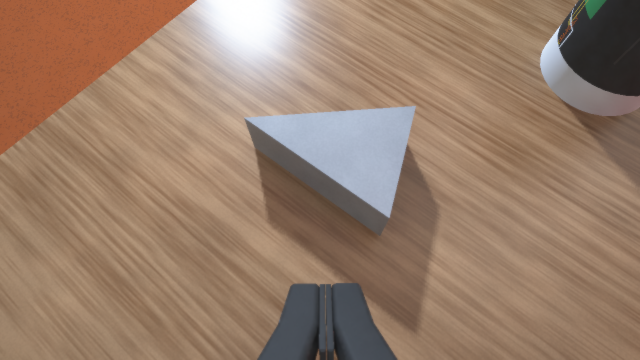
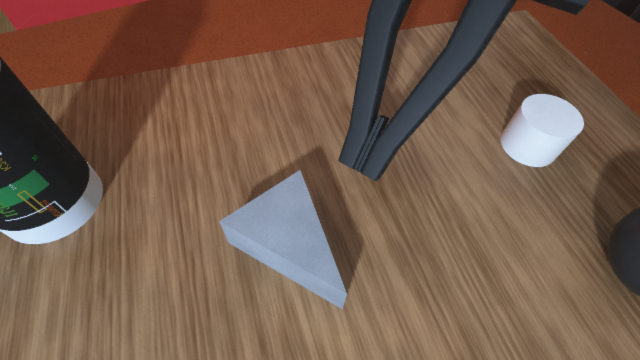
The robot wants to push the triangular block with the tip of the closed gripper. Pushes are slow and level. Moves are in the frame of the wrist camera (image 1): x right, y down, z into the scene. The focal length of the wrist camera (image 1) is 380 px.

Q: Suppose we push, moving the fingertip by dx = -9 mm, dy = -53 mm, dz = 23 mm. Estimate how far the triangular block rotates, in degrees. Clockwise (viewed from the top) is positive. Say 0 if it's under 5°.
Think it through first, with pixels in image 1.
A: The push goes from (325, 296) to (300, 144).
In image 1, it goes mostly up.
The center of mass is at (346, 158).
The push's line passes left of the center of mass.
Pushing up, left of the center of mass, turns it clockwise.
Answer: 21
